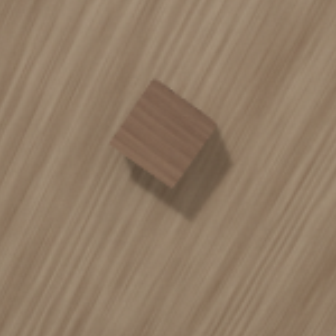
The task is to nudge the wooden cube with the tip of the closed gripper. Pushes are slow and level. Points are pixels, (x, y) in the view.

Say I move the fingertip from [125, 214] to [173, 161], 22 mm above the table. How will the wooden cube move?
It slides, and turns counterclockwise by about 30° (seen from above).
